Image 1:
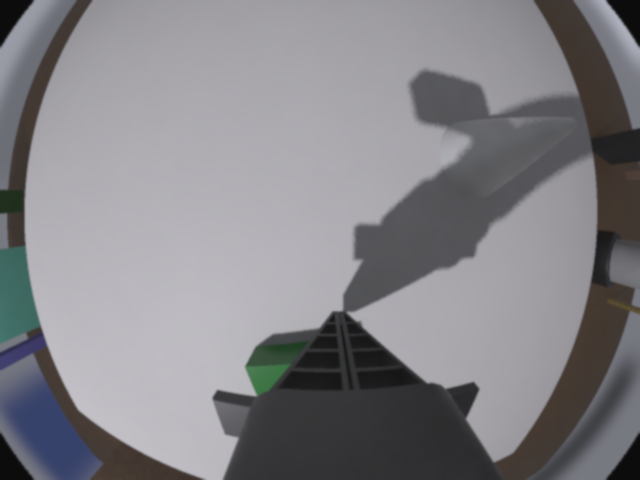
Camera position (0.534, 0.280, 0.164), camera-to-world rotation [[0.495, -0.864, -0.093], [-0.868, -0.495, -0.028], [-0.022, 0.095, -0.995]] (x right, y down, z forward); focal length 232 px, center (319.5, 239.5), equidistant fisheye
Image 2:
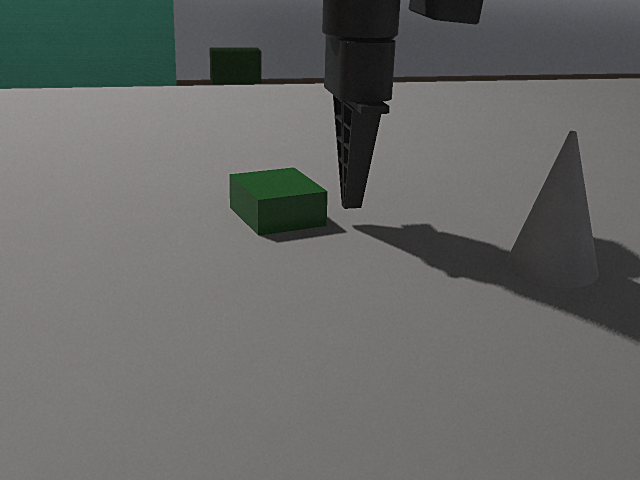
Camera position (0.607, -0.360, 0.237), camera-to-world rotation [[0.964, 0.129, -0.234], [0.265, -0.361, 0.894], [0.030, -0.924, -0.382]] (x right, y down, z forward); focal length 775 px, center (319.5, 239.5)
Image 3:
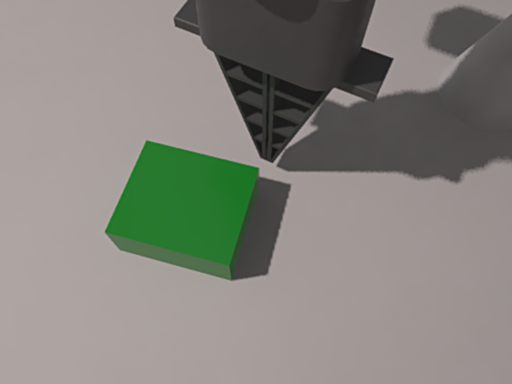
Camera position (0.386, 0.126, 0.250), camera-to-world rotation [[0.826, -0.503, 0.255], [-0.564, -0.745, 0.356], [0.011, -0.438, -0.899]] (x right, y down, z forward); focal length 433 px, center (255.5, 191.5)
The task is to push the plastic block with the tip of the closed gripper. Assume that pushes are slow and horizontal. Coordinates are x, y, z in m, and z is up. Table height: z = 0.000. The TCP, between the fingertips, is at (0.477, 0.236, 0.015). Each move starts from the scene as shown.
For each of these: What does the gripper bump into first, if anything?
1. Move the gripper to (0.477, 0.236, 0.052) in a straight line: Nothing
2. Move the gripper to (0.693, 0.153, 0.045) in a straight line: The cone
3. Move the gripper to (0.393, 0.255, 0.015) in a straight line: The plastic block
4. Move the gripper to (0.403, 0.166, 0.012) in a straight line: The plastic block
